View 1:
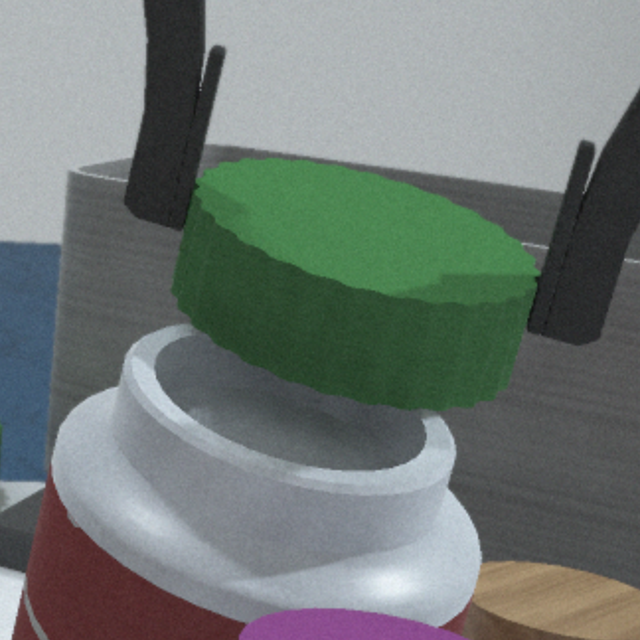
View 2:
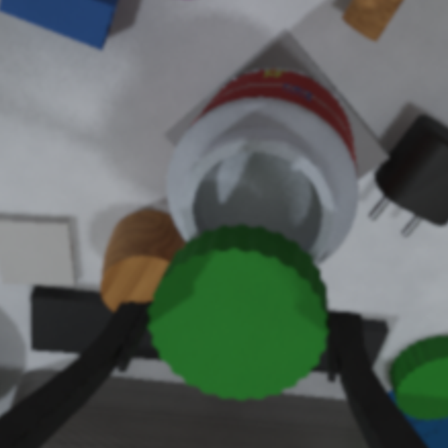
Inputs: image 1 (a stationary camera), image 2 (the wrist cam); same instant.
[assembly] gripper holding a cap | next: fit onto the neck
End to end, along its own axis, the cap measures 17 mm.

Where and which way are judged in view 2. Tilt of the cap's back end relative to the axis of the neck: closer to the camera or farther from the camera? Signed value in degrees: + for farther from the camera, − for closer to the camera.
0.0
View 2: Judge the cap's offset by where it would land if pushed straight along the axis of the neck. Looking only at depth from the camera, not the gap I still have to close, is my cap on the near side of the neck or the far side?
It's on the far side.
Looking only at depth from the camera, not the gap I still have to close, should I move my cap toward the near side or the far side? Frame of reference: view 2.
Toward the near side.
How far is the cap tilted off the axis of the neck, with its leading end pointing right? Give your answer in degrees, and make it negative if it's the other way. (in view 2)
0.0
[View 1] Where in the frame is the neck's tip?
[288, 397]
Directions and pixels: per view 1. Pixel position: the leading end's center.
[337, 324]
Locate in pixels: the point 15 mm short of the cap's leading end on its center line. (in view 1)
[360, 238]
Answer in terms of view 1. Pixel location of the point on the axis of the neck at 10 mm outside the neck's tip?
[304, 335]
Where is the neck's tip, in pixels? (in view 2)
[257, 214]
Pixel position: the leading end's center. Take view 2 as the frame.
[245, 299]
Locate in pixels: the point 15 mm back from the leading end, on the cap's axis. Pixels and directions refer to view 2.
[239, 325]
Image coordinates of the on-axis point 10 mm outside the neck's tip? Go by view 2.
[253, 228]
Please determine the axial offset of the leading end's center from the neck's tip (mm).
0.9 mm
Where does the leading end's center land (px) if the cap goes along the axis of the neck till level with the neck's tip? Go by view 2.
[245, 298]
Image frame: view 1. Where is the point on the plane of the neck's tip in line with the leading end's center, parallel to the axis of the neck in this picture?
[336, 329]
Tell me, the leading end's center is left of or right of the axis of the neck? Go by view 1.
Right
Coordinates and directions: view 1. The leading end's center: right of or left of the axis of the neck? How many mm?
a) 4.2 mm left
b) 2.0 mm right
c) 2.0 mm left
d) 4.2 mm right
d
